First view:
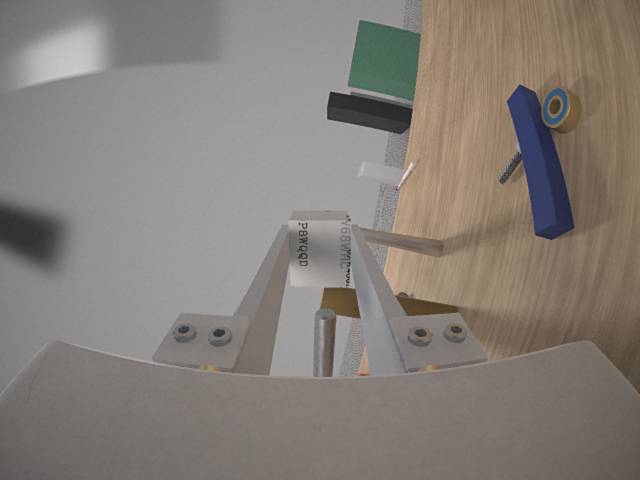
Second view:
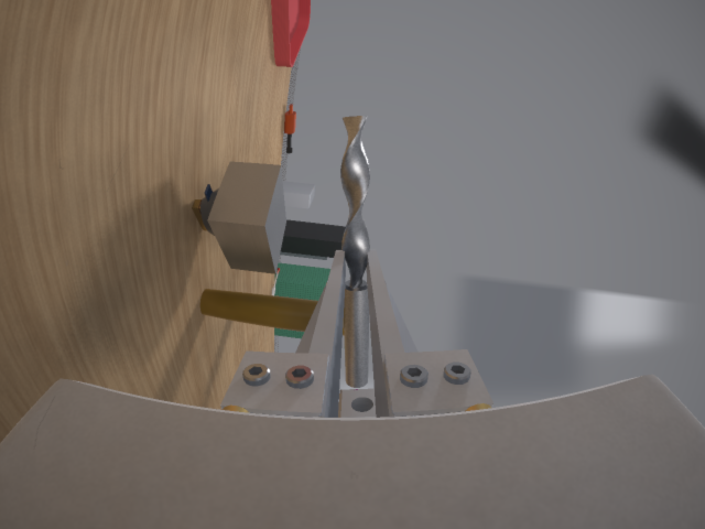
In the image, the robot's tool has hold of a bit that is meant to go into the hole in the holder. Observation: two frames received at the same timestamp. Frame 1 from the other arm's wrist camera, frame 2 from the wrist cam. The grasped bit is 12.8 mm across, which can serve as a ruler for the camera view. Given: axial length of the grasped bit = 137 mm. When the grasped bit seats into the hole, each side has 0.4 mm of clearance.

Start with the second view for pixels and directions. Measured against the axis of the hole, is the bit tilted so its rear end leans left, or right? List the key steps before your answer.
Leading end at [356, 382]
50 mm back along its center line: [356, 304]
If it were straight, that would be at [353, 303]
The difference has a component of 2.9 px right
At about 2.05 px/mm, that's 2.9 / 2.05 = 1.4 mm
Its rear end leans asin(1.4 / 50) = 2° that way, so its leading end points left
So: right

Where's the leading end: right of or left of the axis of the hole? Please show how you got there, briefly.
Leading end at [356, 382], hole at [362, 404]
Gap along the axis ≈ 19.8 mm
Pushed straight in, it lands at [357, 406]
Its miss has a component of 4.4 px left
Scale that way ≈ 1.66 px/mm
Offset = 4.4 / 1.66 = 2.7 mm
So: left

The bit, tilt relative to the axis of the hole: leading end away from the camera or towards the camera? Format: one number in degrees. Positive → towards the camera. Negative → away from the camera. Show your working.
If it were straight, the bit would be seen about 50° from end-on
It's seen about 48° from end-on
Its rear end leans 50 - 48 = 2° towards the camera, so its leading end points away from the camera
So: -2
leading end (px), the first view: [325, 312]
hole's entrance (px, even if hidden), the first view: [321, 279]
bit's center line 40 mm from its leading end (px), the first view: [323, 367]
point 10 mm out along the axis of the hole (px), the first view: [321, 295]
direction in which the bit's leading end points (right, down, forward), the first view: [0.03, -0.97, -0.22]
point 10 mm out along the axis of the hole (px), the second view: [361, 392]
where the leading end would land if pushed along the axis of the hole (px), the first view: [325, 280]
